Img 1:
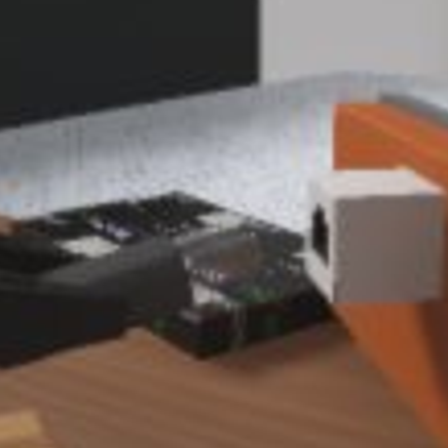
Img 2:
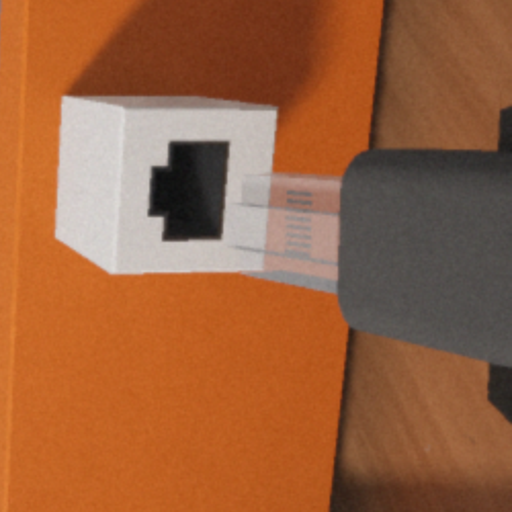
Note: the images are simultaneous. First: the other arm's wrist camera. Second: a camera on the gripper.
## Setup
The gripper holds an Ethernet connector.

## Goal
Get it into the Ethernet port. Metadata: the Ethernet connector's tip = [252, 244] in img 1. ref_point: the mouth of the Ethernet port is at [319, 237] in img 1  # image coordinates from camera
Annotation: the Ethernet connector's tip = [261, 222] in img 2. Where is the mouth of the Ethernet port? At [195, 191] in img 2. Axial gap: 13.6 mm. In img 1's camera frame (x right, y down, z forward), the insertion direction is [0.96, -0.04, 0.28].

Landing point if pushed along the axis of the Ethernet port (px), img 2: [202, 201]

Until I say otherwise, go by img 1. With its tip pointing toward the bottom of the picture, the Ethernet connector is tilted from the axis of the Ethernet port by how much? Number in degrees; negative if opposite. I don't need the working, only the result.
-15
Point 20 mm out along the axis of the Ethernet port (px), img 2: [286, 222]

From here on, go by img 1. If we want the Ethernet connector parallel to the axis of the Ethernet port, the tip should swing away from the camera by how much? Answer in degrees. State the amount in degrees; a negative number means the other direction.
-1
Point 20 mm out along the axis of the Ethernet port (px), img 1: [221, 242]
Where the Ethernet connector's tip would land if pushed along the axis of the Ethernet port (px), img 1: [318, 240]

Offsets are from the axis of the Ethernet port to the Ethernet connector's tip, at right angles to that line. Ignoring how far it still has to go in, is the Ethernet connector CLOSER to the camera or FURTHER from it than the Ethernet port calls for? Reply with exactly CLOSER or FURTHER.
FURTHER

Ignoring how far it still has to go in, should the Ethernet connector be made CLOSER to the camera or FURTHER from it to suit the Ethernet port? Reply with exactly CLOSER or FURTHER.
CLOSER

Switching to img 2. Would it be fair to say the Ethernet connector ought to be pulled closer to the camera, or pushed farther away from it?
pulled

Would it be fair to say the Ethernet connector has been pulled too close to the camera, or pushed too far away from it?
pushed

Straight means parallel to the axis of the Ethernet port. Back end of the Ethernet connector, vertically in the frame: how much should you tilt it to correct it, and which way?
10°, down
